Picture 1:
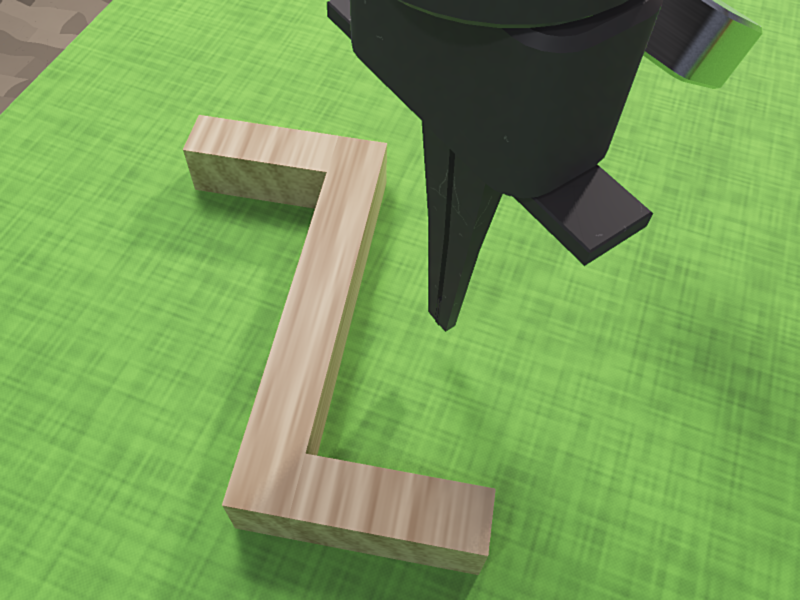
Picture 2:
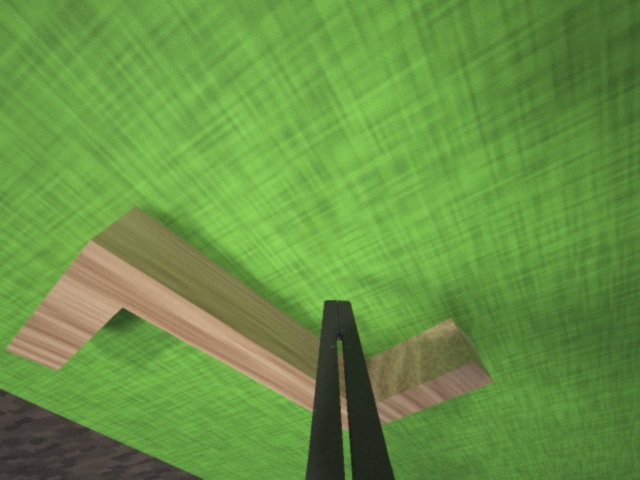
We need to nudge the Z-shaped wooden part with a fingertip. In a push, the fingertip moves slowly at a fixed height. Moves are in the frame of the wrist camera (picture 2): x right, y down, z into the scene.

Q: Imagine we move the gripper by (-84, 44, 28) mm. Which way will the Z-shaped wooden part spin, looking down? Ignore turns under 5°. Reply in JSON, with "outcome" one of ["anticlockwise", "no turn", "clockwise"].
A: {"outcome": "anticlockwise"}

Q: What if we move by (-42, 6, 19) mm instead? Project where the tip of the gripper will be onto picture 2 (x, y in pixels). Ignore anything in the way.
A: (250, 307)
